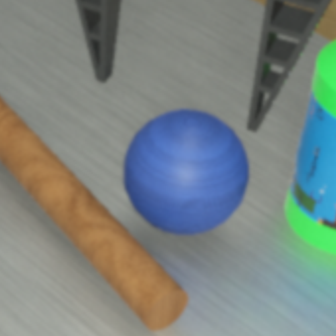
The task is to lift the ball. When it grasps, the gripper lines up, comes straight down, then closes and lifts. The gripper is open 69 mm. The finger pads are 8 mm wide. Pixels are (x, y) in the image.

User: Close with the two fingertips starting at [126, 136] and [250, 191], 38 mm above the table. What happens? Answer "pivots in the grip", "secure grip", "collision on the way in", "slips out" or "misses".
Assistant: secure grip
